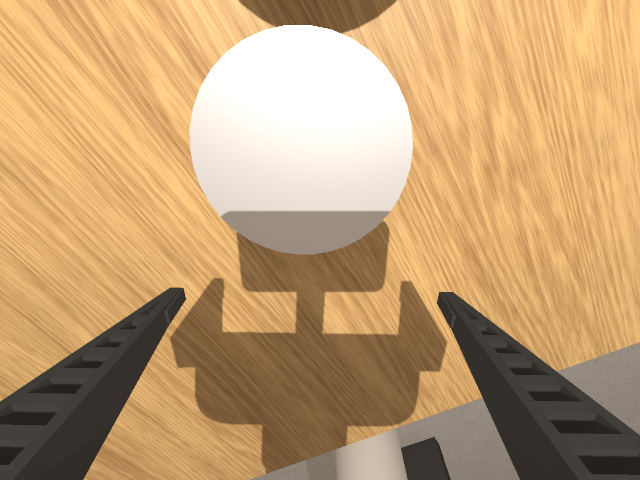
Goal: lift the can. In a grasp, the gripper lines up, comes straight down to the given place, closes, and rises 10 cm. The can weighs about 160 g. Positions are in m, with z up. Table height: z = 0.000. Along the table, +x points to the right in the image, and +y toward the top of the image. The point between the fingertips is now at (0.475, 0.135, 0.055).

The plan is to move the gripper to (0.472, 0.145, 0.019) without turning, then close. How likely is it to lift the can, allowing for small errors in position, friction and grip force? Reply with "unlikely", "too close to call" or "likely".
unlikely

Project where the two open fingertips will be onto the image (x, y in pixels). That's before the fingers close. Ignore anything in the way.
(204, 232) and (409, 235)

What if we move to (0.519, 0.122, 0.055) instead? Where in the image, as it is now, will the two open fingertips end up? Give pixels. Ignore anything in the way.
(296, 319) and (538, 323)

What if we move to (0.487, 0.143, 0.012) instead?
(238, 230) and (435, 233)
